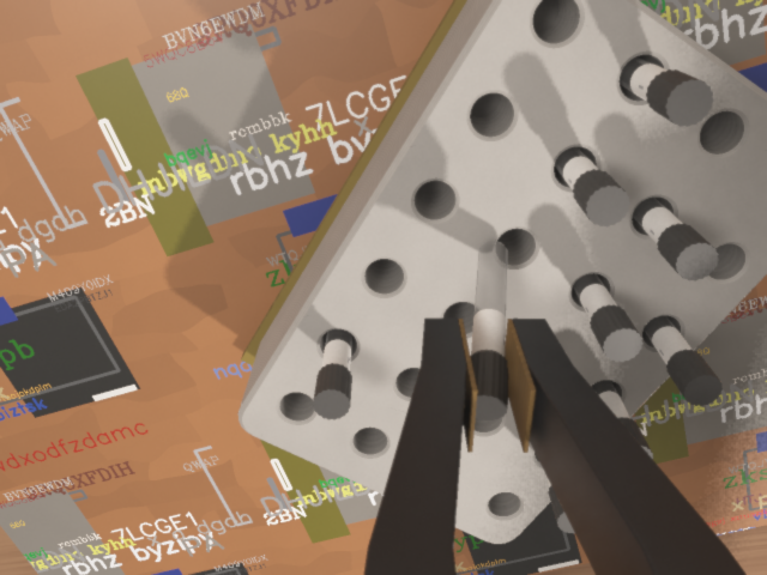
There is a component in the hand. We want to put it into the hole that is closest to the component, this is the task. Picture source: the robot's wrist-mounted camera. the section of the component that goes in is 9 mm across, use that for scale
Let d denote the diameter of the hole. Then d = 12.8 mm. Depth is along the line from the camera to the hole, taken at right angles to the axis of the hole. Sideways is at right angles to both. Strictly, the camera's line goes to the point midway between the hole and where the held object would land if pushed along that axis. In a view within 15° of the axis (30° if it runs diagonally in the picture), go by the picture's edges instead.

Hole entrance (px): (516, 248)
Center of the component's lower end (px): (493, 250)
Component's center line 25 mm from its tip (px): (490, 309)
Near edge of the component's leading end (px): (488, 241)
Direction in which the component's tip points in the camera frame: [0.14, -0.72, 0.68]
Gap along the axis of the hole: 0.0034 m
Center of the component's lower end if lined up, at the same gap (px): (517, 252)
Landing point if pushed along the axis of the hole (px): (491, 246)
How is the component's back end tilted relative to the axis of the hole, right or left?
Left
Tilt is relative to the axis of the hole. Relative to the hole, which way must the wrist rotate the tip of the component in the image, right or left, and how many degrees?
Left, 15 degrees
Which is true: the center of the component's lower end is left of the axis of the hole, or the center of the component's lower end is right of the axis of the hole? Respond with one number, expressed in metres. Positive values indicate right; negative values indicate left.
-0.0068
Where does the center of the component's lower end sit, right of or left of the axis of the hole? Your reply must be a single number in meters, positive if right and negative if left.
-0.0068
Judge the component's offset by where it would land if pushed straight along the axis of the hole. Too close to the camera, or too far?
Too close.
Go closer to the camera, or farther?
Farther.
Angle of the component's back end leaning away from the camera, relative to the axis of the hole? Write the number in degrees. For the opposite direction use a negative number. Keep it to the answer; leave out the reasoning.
15
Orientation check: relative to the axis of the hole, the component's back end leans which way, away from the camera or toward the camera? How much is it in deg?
15° away
